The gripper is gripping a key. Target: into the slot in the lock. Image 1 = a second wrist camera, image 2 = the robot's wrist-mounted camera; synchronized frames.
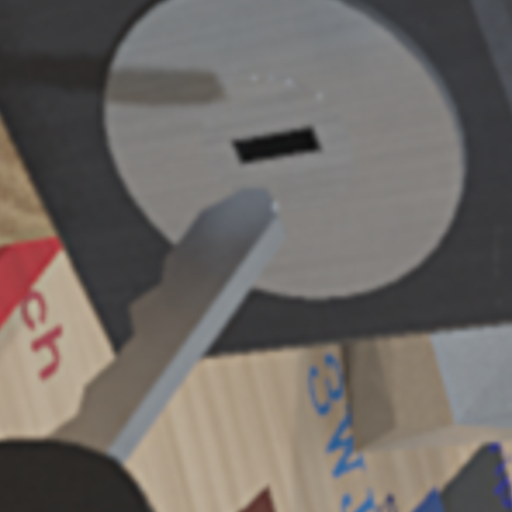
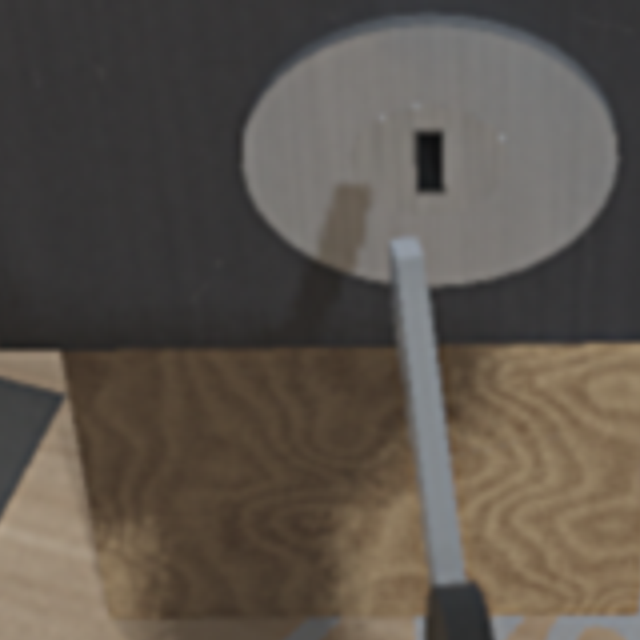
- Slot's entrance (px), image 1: (276, 145)
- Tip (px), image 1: (261, 198)
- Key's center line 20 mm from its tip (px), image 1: (132, 374)
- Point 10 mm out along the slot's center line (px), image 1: (238, 209)
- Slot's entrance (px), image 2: (429, 162)
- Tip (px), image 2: (402, 245)
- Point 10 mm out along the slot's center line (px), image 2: (430, 253)
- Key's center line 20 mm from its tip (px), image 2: (433, 487)
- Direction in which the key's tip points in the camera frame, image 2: [-0.11, -0.78, 0.61]
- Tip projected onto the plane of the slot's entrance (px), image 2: (403, 130)
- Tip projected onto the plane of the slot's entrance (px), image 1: (308, 117)

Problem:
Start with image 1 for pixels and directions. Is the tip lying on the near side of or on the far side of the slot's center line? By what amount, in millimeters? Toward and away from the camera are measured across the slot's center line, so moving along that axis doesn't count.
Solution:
4.3 mm to the near side

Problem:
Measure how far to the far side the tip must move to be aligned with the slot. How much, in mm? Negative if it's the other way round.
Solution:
4.3

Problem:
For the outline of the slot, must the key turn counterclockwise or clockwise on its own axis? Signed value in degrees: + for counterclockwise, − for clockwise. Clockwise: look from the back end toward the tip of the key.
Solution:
3

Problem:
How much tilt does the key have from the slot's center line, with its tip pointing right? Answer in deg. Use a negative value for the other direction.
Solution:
5

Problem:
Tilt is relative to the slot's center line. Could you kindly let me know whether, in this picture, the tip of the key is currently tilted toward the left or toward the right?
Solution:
The tip is tilted toward the right.

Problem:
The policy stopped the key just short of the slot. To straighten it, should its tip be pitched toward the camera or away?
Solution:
Its tip should be pitched away from the camera.

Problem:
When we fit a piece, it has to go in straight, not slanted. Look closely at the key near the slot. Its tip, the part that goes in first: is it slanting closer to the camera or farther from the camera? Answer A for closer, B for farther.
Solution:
A

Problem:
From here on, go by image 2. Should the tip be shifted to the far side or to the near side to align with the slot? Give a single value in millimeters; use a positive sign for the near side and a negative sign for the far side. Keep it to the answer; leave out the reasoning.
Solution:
-3.8

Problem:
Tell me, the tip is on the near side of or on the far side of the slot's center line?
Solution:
Near side
